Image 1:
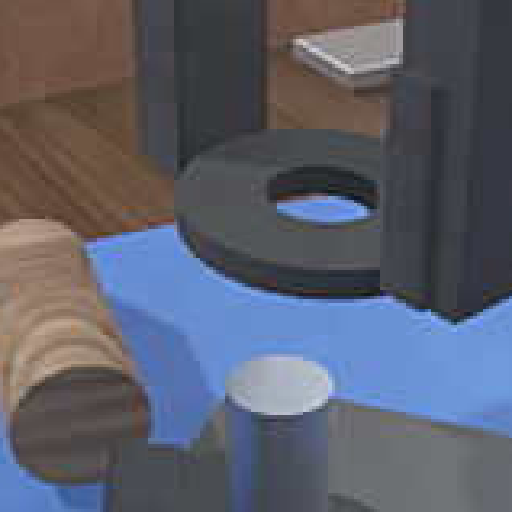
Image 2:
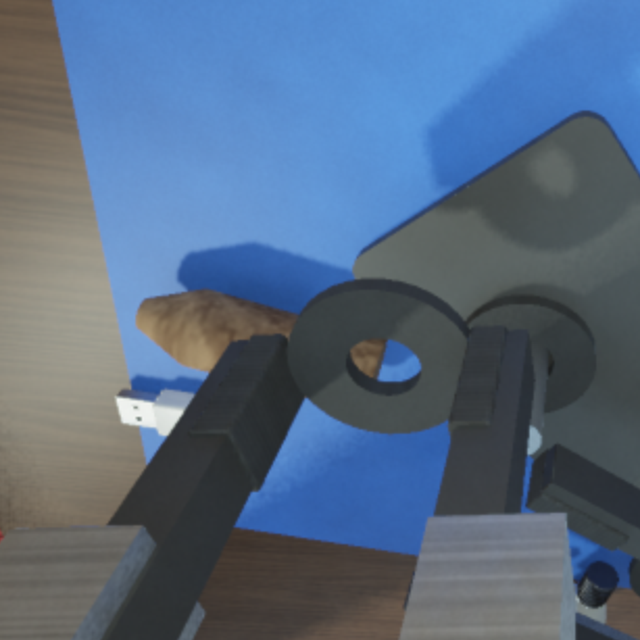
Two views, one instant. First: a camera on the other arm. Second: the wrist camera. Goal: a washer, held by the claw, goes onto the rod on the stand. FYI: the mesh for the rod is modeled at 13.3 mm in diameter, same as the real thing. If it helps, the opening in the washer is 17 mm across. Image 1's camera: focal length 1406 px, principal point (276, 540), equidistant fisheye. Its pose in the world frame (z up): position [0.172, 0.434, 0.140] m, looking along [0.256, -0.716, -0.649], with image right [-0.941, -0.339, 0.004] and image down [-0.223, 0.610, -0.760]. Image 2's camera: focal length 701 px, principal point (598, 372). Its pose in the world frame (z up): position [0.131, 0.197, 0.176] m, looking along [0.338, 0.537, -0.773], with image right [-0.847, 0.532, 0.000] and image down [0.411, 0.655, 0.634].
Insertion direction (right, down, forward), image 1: [0.00, 0.76, 0.65]
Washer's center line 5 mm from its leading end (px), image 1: (323, 193)
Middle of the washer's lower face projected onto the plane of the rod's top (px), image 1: (320, 231)
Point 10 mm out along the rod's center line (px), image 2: (512, 467)
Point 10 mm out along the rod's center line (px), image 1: (280, 315)
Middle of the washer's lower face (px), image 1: (321, 223)
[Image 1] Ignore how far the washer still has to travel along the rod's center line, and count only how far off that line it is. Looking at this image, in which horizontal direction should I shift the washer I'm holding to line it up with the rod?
To the left.
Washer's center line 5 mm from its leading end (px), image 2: (383, 367)
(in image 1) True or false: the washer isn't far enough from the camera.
False
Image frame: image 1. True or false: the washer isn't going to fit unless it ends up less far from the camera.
True
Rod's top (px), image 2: (516, 439)
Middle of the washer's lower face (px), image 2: (387, 354)
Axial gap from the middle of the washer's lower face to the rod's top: 1.5 mm
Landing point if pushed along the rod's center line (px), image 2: (389, 350)
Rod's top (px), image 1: (280, 384)
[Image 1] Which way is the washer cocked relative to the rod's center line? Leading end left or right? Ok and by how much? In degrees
2° left
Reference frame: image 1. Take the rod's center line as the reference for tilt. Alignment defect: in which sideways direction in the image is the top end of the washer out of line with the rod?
Right
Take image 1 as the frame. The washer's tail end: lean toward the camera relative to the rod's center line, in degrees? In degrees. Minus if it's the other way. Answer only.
3
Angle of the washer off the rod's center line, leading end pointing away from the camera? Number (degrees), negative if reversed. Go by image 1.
3
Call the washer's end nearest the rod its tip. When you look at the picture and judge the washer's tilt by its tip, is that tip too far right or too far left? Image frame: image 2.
The tip is too far left.
